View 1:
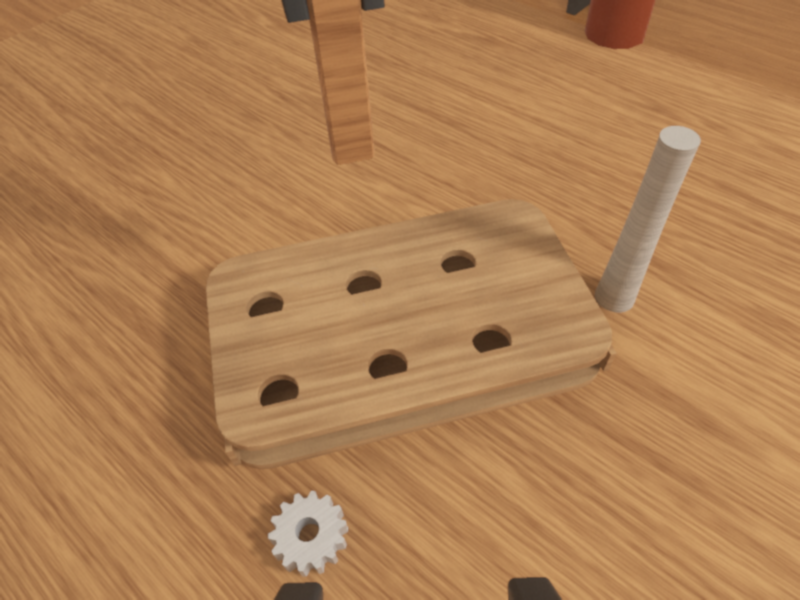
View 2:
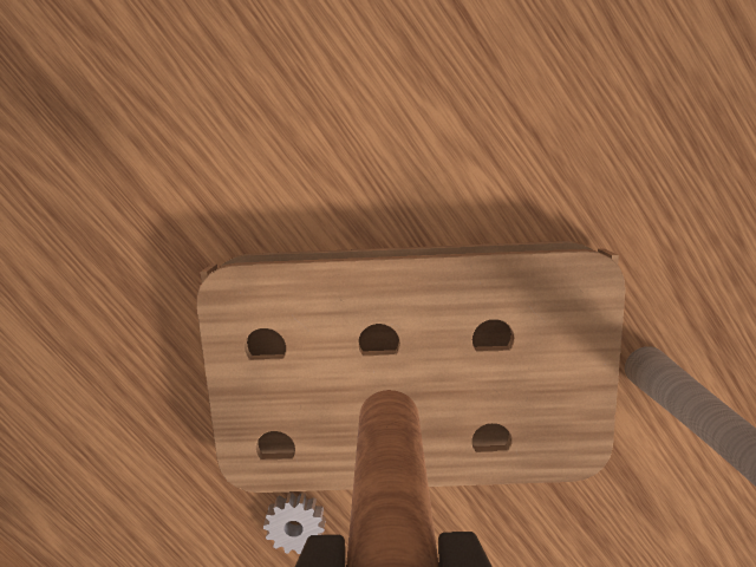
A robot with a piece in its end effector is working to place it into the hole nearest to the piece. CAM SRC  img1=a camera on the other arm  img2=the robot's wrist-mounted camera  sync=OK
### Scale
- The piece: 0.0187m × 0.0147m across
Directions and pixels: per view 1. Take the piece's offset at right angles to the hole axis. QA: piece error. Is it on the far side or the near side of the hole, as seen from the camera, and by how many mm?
Far side, 6.5 mm
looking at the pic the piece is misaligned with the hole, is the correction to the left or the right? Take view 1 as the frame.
to the left
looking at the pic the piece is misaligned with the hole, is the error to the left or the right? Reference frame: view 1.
to the right
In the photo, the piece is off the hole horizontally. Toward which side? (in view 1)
The right side
